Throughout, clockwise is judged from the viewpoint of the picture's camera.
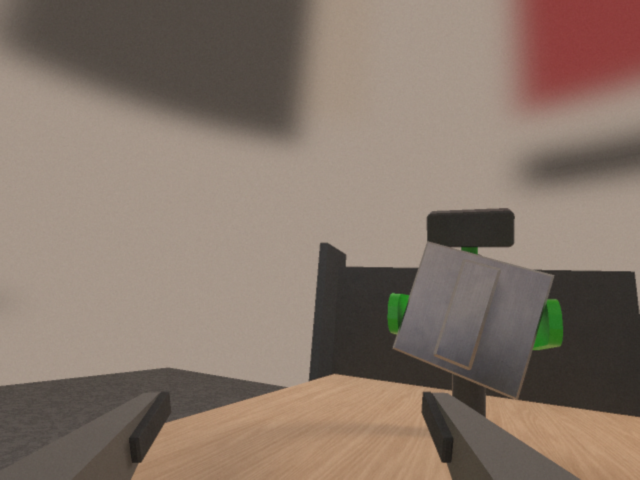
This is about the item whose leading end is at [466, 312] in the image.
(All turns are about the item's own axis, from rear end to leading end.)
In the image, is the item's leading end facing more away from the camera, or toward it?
Toward

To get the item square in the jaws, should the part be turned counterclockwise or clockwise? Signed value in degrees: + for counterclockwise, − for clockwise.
17.0
